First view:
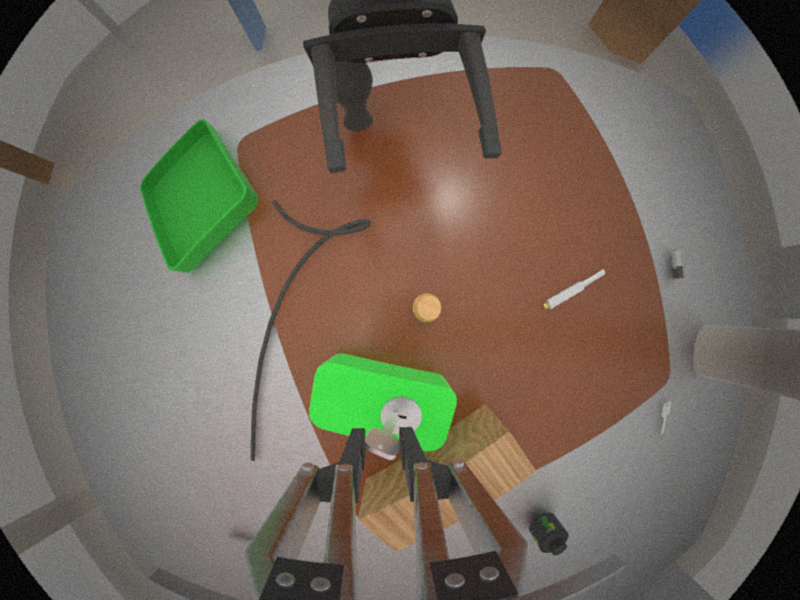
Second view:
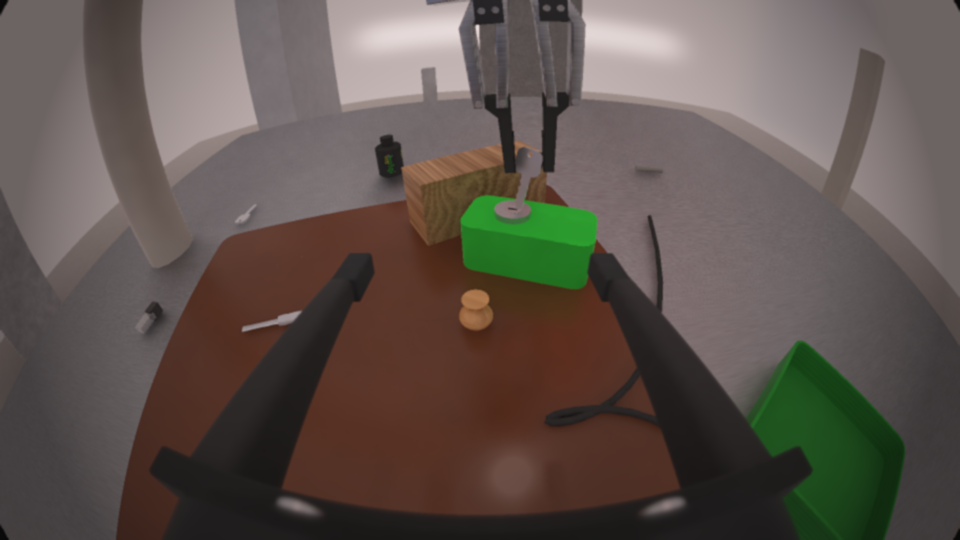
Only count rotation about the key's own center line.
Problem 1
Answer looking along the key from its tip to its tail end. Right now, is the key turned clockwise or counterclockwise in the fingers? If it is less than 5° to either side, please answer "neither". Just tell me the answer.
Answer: Counterclockwise

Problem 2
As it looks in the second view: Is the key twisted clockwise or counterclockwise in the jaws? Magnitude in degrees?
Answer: Clockwise, 23°

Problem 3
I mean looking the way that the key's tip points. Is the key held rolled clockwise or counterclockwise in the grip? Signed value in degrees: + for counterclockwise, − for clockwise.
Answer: -23

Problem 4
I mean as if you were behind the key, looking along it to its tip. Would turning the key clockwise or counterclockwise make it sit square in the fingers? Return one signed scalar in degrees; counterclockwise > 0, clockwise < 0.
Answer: 23
